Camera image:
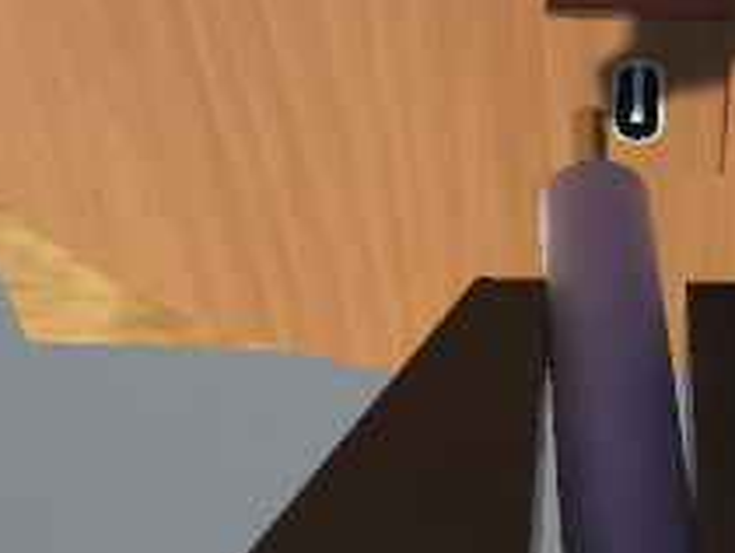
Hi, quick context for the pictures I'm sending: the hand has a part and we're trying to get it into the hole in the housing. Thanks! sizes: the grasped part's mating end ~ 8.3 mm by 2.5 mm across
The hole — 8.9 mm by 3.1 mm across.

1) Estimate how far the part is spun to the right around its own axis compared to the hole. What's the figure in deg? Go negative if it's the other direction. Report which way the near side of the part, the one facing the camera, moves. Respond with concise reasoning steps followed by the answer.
Across its leading end, its midline runs from (571, 146) to (605, 144)
Matched to the hole, that would run from (571, 146) to (605, 144)
So it's rolled about 0°
Answer: 0
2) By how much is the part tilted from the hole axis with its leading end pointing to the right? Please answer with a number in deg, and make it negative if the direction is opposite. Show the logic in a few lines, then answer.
Leading end at (588, 145)
30 mm back along its center line: (620, 476)
If it were straight, that would be at (574, 523)
The difference has a component of 45.4 px to the right
At about 16.17 px/mm, that's 45.4 / 16.17 = 2.8 mm
Its back end leans asin(2.8 / 30) = 5° that way, so its leading end points to the left
Answer: -5
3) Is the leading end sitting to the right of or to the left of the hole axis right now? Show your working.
Leading end at (588, 145), hole at (637, 102)
Gap along the axis ≈ 3.2 mm
Pushed straight in, it lands at (589, 111)
Its miss has a component of 47.9 px to the left
Scale that way ≈ 13.32 px/mm
Offset = 47.9 / 13.32 = 3.6 mm
Answer: left
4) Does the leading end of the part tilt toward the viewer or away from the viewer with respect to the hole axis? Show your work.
If it were straight, the part would be seen about 52° from end-on
It's seen about 42° from end-on
Its back end leans 52 - 42 = 10° toward the viewer, so its leading end points away from the viewer
Answer: away
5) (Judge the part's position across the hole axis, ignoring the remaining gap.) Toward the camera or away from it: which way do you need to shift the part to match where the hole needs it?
Toward
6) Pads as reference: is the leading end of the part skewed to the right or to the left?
left
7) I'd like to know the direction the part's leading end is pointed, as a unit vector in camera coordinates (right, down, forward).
[-0.03, -0.59, 0.81]
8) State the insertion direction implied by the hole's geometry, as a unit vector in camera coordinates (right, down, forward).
[0.06, -0.73, 0.69]
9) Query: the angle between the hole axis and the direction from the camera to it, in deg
51
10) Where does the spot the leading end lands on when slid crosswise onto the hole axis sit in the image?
(637, 136)
